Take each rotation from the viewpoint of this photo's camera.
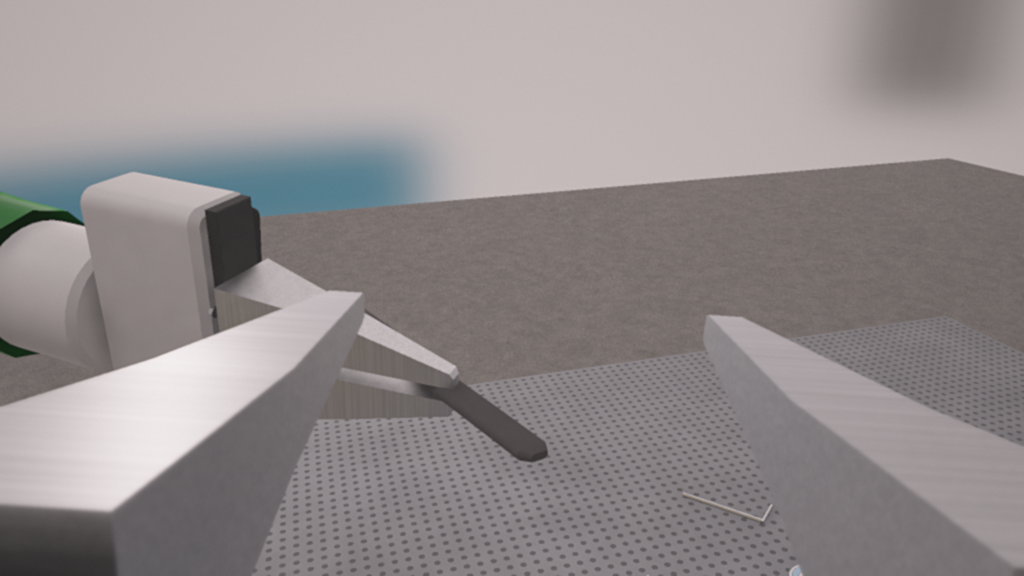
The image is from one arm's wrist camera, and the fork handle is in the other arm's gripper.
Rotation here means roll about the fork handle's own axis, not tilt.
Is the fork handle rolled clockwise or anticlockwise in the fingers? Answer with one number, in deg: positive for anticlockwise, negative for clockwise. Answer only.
-8.1

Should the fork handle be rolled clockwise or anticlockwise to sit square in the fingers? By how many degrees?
Anticlockwise, 8.1 degrees
